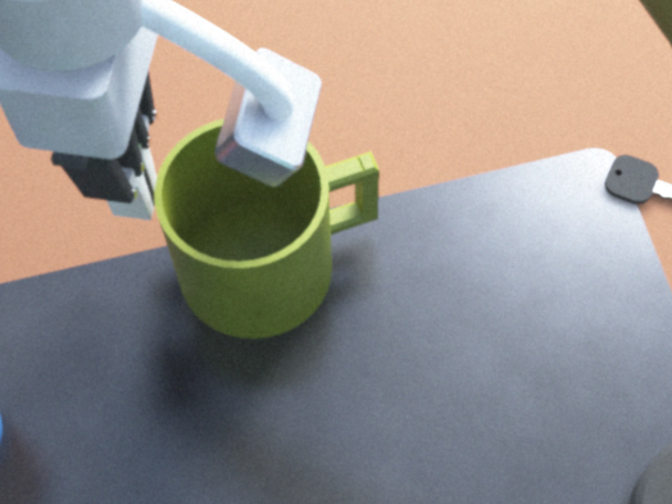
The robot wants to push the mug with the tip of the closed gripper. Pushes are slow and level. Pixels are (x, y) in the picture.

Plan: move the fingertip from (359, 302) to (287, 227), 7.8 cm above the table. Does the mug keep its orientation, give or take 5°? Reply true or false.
true
